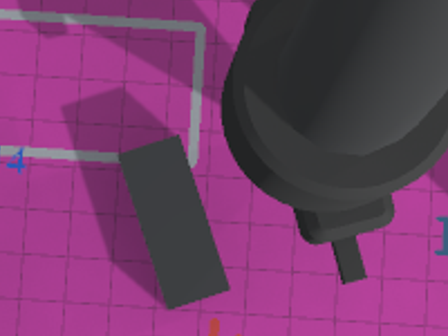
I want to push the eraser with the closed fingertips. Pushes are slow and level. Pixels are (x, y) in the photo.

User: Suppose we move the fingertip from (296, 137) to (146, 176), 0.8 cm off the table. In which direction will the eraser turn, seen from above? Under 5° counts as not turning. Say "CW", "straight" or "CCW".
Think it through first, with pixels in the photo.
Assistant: In the photo, it goes mostly left.
The center of mass is at (173, 222).
The push's line passes above the center of mass.
Pushing left, above the center of mass, turns it counterclockwise.
Answer: CCW
